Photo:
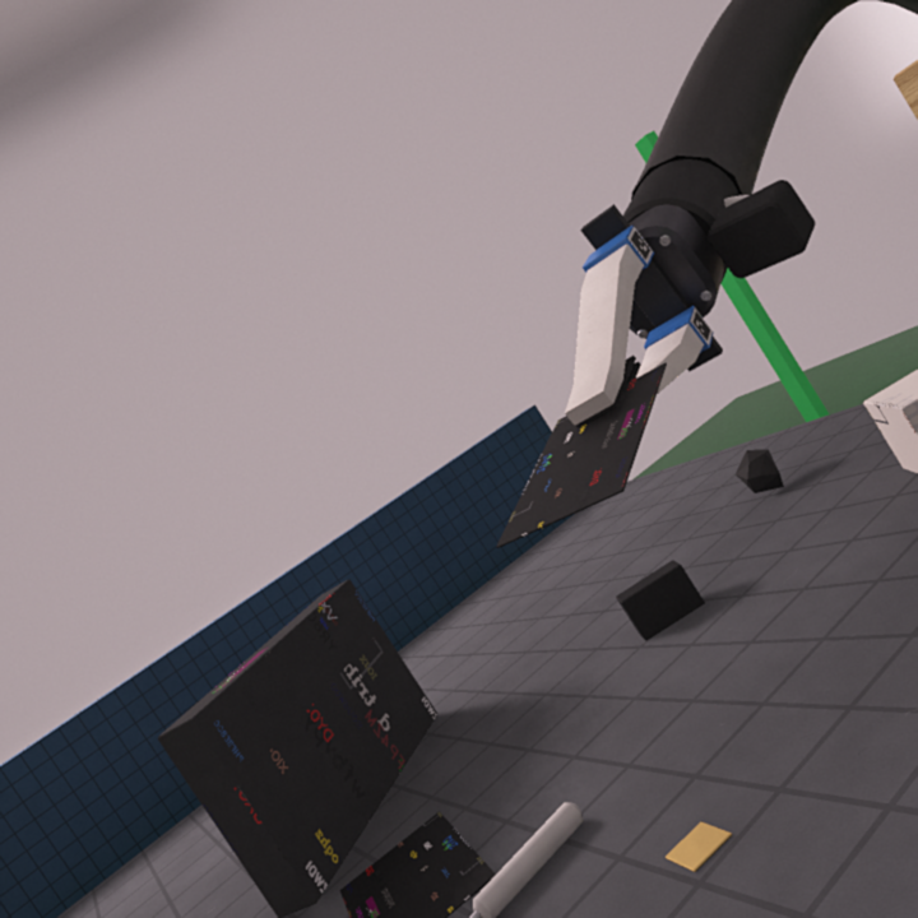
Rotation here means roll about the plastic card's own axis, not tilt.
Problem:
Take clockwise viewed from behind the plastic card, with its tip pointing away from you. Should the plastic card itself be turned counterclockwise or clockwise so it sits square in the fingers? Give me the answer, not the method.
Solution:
Clockwise
